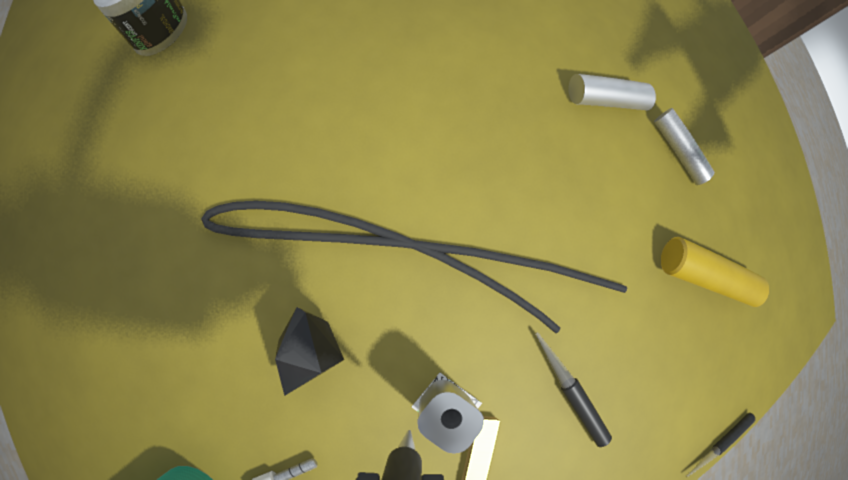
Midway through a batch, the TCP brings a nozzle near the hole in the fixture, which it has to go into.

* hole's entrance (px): (451, 418)
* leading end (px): (409, 431)
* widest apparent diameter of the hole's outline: 22 px
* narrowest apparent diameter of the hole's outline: 20 px
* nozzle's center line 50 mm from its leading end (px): (403, 468)
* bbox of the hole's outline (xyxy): [440, 408, 462, 429]
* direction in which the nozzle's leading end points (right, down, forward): [0.00, 0.24, 0.97]
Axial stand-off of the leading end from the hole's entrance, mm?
Hard to tell from nearly end-on: probably 0 to 6 mm. A look from the side would settle it.
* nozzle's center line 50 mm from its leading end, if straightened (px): (403, 468)
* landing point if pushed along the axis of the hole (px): (409, 431)
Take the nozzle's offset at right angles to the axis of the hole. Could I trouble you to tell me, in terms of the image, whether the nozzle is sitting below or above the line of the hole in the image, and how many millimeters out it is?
Below, 6.3 mm
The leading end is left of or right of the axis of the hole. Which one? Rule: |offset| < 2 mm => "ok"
left
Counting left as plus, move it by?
-19.8 mm
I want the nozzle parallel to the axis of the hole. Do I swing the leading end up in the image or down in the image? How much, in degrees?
0.0°
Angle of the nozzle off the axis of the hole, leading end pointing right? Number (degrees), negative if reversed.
0.0
